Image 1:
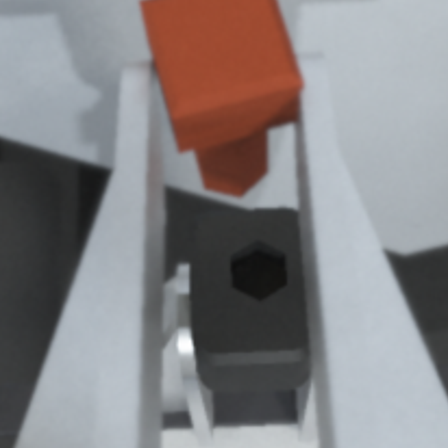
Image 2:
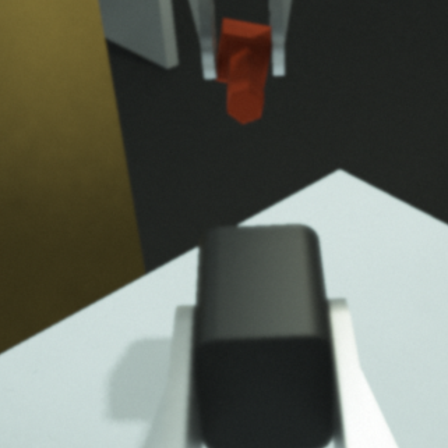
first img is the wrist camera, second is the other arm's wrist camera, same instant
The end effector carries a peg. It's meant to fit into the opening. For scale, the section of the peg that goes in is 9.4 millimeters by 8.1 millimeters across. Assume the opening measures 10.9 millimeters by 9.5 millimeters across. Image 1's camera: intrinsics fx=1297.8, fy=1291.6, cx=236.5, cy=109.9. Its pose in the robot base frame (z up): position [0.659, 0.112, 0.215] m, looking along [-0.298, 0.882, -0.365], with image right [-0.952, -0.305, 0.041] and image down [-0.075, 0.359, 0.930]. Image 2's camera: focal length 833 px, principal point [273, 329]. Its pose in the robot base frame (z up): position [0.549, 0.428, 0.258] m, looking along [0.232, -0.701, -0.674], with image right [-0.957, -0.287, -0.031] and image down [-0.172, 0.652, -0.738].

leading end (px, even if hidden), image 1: [231, 165]
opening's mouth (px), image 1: [258, 270]
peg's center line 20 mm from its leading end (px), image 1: [226, 103]
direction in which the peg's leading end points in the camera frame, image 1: [0.03, 0.37, 0.93]
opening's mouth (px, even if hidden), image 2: [268, 288]
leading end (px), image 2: [245, 107]
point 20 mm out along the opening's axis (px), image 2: [265, 226]
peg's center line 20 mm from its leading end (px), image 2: [244, 71]
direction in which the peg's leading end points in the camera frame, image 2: [0.04, 0.66, -0.75]
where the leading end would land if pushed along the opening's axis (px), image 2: [249, 275]
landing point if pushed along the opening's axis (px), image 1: [239, 290]
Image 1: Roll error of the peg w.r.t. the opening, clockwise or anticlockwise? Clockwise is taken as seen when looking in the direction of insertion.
anticlockwise
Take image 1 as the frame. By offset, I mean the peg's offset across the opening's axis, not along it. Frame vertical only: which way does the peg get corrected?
Toward the top
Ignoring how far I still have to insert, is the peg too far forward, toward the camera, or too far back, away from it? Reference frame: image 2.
It's too far forward.
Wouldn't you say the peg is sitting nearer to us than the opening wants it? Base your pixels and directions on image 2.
Yes
